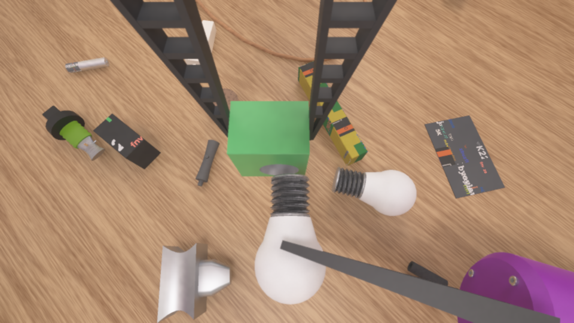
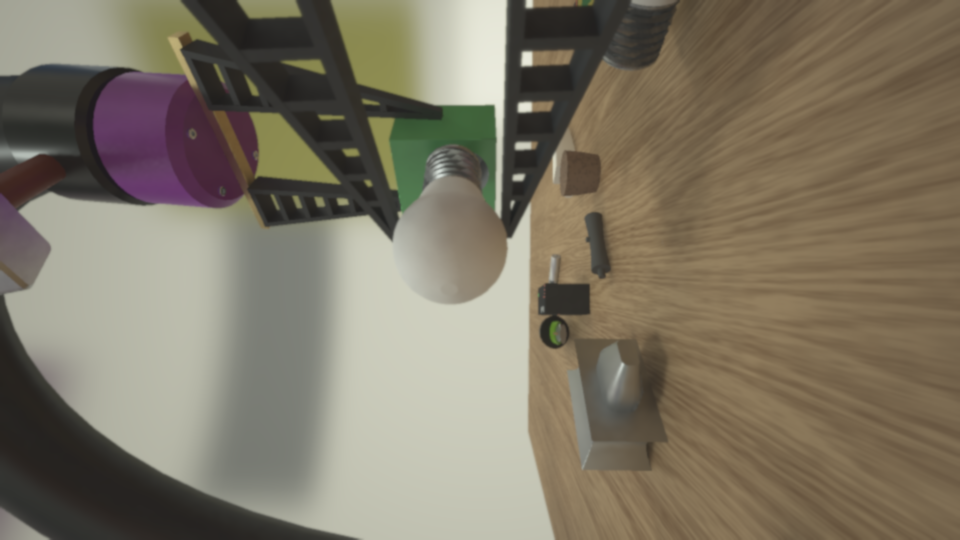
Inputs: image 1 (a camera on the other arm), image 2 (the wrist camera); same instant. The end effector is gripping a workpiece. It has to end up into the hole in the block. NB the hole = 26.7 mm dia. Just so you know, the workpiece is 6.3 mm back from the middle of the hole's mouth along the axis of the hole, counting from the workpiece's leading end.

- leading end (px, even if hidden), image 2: (453, 168)
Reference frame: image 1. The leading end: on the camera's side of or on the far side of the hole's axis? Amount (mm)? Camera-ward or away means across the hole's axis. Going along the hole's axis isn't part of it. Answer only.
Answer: 3.3 mm to the camera's side
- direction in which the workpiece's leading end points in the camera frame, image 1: [0.00, -0.96, 0.28]
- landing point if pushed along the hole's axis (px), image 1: (290, 168)
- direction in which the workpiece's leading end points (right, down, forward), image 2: [-0.03, -0.73, 0.69]
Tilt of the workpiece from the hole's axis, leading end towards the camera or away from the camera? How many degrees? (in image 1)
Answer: 1° towards
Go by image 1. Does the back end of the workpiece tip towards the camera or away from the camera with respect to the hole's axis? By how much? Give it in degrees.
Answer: 1° away
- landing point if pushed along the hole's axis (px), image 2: (453, 160)
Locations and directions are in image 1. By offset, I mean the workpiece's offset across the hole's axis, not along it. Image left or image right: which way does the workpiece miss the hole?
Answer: Image right
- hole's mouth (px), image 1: (279, 170)
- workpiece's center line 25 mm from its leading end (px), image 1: (290, 216)
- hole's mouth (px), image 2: (461, 174)
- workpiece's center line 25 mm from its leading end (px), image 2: (452, 201)
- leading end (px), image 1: (290, 177)
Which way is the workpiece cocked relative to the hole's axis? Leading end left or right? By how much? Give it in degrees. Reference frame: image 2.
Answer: 1° left
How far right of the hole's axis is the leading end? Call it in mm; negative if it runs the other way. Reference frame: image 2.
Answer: -3.9
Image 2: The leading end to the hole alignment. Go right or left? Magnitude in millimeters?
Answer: 3.9 mm right
